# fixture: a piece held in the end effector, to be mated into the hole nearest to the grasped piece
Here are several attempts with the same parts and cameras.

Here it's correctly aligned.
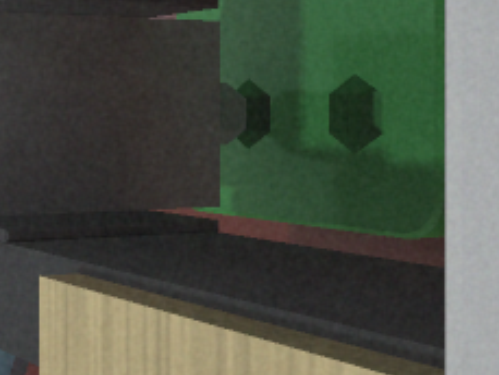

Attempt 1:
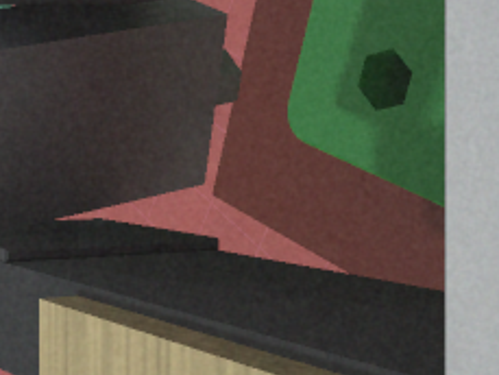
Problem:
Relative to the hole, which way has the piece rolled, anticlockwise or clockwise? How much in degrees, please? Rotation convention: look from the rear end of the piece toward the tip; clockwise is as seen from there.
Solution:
2° clockwise
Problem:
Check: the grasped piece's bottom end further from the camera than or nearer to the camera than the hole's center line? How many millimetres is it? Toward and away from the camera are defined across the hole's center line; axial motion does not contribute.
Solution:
2 mm further
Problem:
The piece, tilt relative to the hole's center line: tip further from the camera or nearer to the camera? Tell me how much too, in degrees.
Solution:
3° nearer
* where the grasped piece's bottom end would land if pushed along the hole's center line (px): (371, 74)

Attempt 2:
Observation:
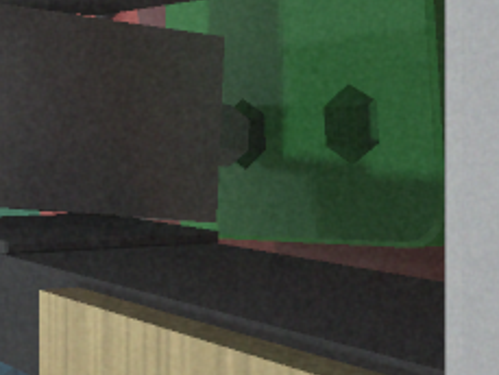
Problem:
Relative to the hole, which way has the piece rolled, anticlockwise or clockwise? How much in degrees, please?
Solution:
1° clockwise
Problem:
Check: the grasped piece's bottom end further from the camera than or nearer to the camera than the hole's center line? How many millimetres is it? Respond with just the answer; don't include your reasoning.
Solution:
0 mm
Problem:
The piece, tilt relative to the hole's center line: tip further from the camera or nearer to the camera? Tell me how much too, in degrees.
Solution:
2° nearer
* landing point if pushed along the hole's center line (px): (241, 136)

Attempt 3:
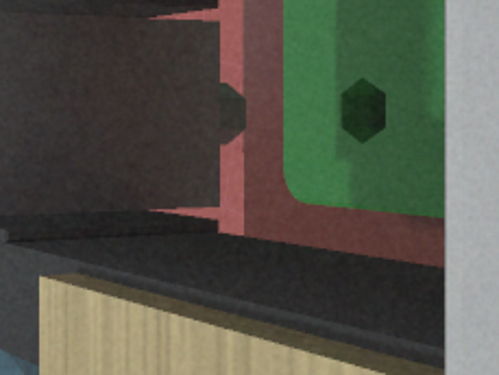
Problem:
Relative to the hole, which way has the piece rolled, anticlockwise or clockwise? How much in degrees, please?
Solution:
0°
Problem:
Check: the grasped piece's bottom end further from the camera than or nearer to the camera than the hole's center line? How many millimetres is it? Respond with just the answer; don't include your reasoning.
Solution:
0 mm
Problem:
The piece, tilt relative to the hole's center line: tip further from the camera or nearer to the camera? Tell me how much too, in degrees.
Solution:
0°
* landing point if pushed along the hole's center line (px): (362, 113)
